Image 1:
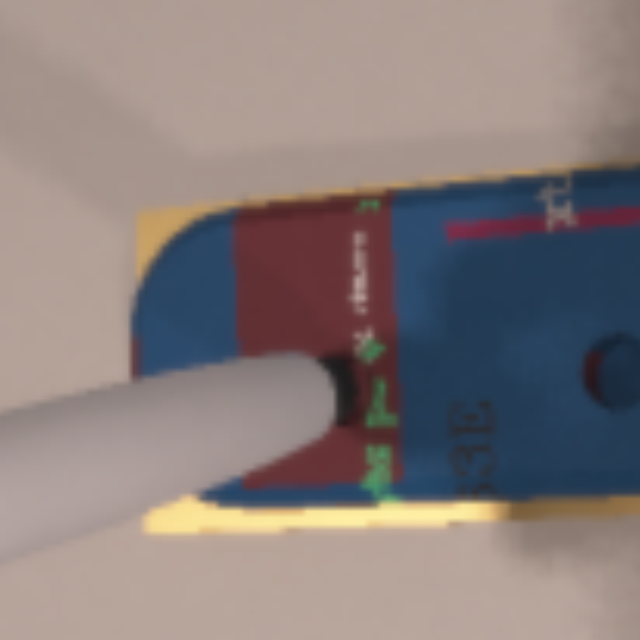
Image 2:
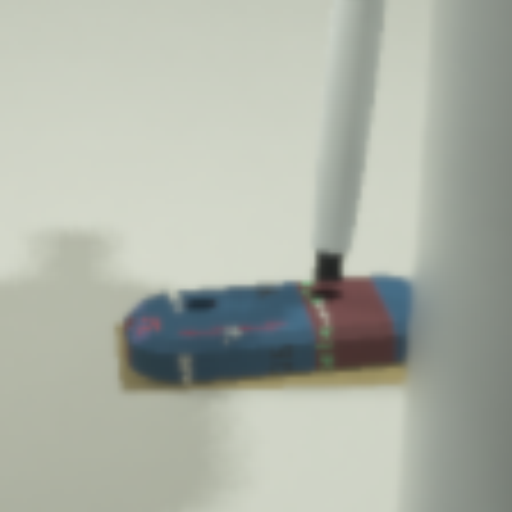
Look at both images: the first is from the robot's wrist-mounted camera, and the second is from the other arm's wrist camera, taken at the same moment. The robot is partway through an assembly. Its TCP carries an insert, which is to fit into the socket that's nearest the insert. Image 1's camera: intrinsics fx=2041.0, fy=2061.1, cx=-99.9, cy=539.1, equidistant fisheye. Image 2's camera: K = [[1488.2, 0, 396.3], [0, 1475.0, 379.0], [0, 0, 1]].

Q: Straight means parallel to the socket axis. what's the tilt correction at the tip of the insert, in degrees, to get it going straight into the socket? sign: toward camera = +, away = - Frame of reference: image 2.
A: -13°

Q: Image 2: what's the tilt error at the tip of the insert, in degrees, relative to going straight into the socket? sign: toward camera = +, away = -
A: +13°

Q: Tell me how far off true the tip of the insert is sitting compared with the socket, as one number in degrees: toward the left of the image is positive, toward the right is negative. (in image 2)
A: 8°
